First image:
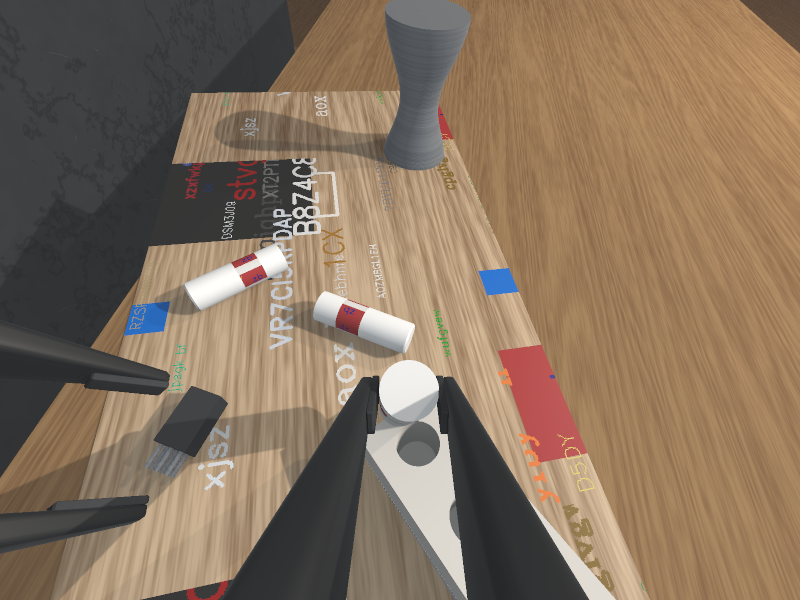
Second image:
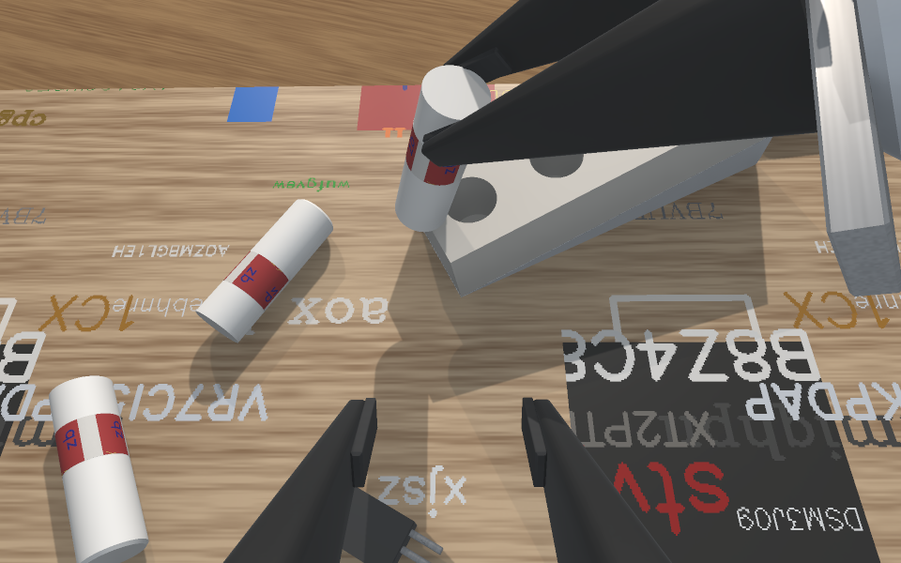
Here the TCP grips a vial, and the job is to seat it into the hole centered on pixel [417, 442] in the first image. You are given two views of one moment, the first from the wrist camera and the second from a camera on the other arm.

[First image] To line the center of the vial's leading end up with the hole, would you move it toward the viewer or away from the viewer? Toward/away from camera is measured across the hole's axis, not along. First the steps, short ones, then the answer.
The first image: leading end at [399, 405], hole at [417, 442]
The second image: leading end at [420, 210], hole at [469, 199]
Let g be the gap along the axis, d the offset away from the first image's camera, and s the offset to the right in the first image
s ≈ -7.7 mm
In the first image it looks 15.2 mm out along the axis: 0.32 g + 0.94 d + 0.07 s = 15.2
In the second image it looks -0.2 mm out along the axis: 0.55 g + 0.27 d + 0.79 s = -0.2
Solving: g = 3.0 mm, d = 15.7 mm
=> toward

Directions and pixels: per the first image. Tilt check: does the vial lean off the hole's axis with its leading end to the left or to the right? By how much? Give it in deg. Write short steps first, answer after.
Leading end at [399, 405]
50 mm back along its center line: [407, 392]
If it were straight, that would be at [396, 342]
The difference has a component of 11.4 px to the right
At about 3.05 px/mm, that's 11.4 / 3.05 = 3.7 mm
Its rear end leans asin(3.7 / 50) = 4° that way, so its leading end points to the left
=> 4 degrees left

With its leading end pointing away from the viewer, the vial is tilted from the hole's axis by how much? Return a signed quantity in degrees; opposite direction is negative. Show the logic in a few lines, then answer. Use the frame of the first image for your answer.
Leading end at [399, 405]
50 mm back along its center line: [407, 392]
If it were straight, that would be at [396, 342]
The difference has a component of 45.4 px toward the viewer
At about 2.69 px/mm, that's 45.4 / 2.69 = 16.9 mm
Its rear end leans asin(16.9 / 50) = 20° that way, so its leading end points away from the viewer
=> 20
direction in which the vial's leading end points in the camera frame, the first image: [-0.07, 0.35, 0.93]
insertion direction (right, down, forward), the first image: [0.00, 0.65, 0.76]
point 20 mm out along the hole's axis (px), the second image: [462, 164]
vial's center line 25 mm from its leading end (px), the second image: [434, 166]
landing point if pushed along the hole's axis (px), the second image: [422, 215]
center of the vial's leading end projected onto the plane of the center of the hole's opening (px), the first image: [399, 407]

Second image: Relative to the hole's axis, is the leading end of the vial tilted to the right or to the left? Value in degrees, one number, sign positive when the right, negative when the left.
-20

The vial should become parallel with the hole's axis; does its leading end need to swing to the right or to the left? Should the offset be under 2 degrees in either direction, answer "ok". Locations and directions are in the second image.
right
